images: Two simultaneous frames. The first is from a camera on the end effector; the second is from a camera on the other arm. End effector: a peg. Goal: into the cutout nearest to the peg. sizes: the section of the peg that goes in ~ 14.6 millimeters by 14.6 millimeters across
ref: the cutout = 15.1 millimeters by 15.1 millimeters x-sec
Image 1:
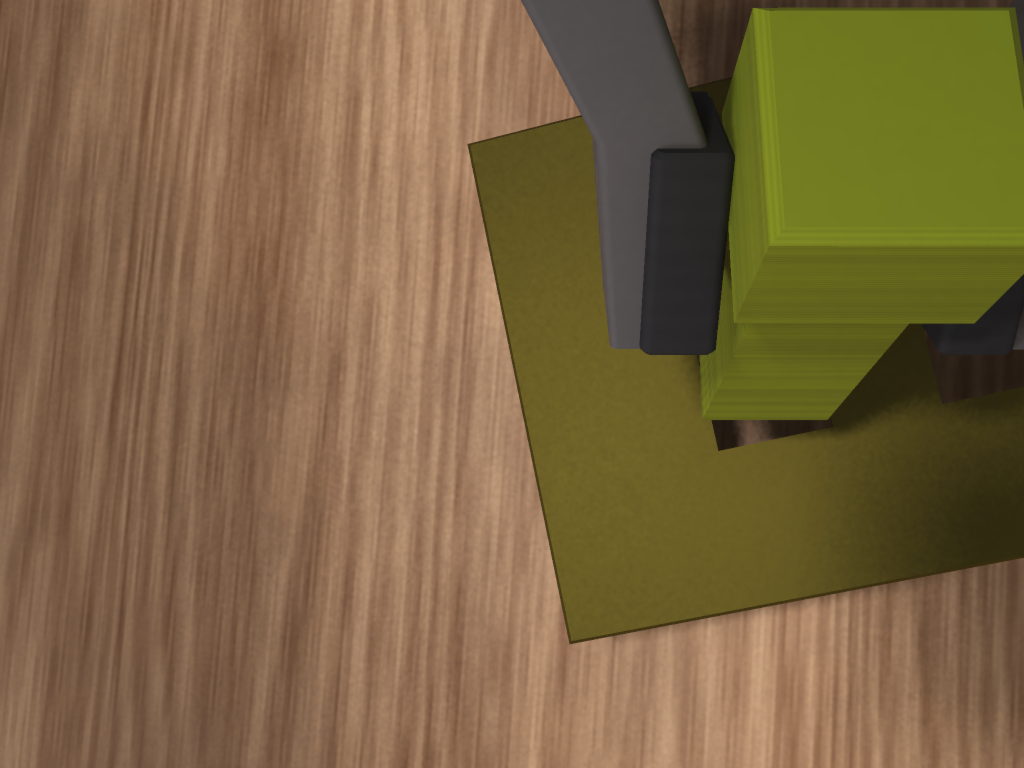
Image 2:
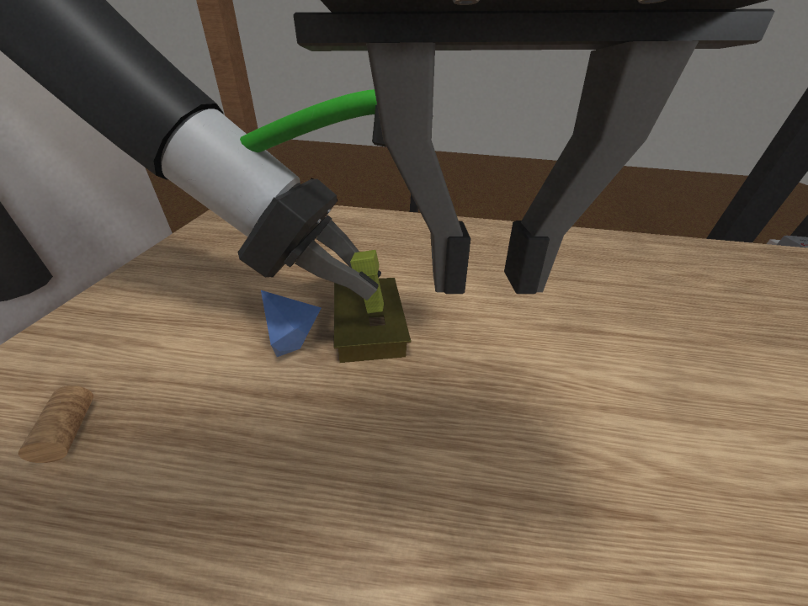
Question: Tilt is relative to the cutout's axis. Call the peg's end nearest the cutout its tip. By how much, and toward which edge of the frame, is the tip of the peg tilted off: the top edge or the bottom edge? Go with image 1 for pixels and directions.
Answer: 12.5° toward the bottom edge
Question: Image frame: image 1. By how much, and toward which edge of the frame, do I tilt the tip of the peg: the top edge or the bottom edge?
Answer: 12.5° toward the top edge
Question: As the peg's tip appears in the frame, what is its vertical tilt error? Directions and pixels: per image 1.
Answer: Tip tilted down
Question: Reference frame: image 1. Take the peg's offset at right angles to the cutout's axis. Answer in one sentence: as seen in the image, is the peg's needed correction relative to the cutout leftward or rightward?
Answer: Its needed correction is rightward.
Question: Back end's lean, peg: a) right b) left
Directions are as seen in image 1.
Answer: a
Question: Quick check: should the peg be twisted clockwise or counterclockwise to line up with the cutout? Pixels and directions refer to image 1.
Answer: counterclockwise
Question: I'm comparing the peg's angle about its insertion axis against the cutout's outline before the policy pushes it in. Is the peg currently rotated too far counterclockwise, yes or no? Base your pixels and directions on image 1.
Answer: No.
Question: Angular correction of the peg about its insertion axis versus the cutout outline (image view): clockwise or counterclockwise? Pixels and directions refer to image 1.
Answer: counterclockwise
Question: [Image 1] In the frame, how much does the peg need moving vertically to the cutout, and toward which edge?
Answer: 0.9 mm, toward the bottom edge
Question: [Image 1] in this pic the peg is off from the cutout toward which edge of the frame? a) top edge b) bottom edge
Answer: a
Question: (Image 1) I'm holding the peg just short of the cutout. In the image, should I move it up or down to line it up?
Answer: down
